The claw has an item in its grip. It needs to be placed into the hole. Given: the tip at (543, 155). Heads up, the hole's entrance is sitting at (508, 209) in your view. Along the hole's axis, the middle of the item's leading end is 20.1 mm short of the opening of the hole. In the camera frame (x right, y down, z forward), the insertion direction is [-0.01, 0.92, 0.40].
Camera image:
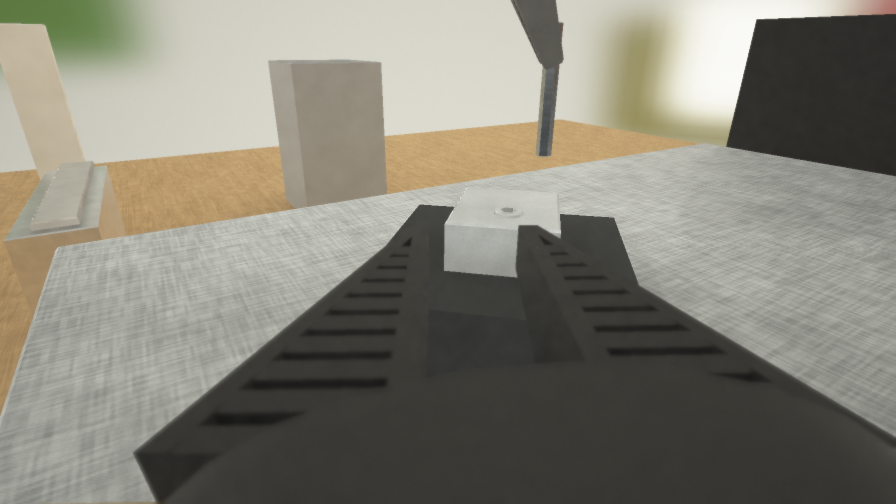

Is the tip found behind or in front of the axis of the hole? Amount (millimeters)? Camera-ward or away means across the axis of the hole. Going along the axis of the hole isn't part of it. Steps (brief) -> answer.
Tip at (543, 155), hole at (508, 209)
Gap along the axis ≈ 20.1 mm
Pushed straight in, it lands at (538, 211)
Its miss has a component of 0.2 px toward the viewer
Scale that way ≈ 0.88 px/mm
Offset = 0.2 / 0.88 = 0.2 mm
So: in front, 0.2 mm
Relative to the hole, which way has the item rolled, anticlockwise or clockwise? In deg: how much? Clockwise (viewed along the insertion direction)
Can't tell exactly from this view: somewhere between 26° clockwise and 4° anticlockwise. I'd look again from closer, or from another side.
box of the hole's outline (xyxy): [500, 207, 516, 212]
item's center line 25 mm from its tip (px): (550, 77)
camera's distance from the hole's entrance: 17.4 cm
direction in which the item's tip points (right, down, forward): [-0.01, 0.92, 0.40]
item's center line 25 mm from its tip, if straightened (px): (550, 77)
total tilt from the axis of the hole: 0°
